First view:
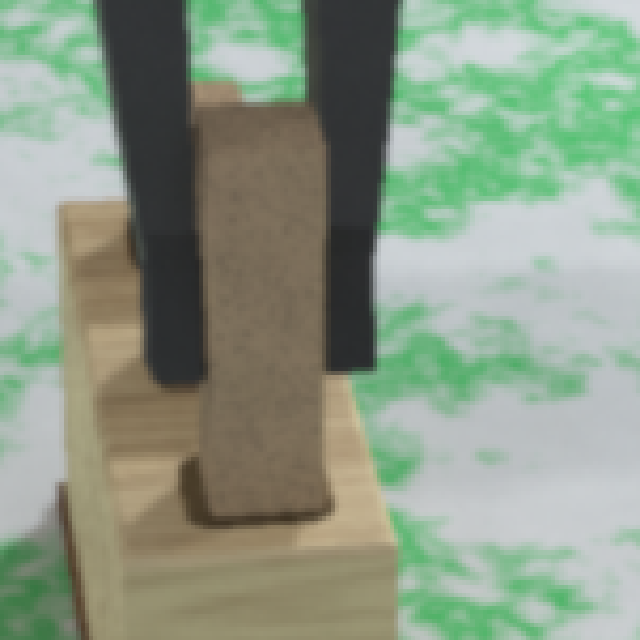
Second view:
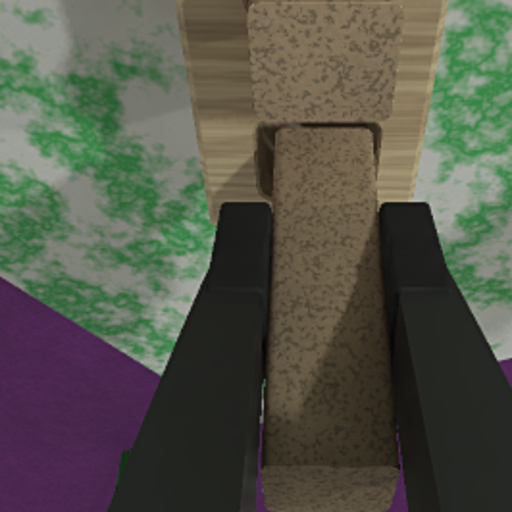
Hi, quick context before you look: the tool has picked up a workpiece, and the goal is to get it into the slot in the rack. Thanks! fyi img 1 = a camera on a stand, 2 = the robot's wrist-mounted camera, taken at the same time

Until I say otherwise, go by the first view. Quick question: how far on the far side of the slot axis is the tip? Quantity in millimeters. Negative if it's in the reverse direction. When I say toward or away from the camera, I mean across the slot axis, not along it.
0
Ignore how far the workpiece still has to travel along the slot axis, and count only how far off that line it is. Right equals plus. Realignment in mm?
-1 mm
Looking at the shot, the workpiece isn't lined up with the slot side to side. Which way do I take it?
Left
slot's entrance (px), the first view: (254, 486)
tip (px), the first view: (261, 484)
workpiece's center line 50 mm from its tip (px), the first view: (260, 211)
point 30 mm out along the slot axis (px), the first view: (253, 325)
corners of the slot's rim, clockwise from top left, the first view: (174, 454), (315, 445), (335, 519), (190, 528)
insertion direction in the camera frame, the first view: [-0.09, 0.85, 0.52]
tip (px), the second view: (323, 162)
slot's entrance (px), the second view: (316, 162)
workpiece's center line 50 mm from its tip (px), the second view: (327, 395)
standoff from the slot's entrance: 0 mm
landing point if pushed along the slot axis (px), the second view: (322, 161)
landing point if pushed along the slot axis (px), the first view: (261, 485)
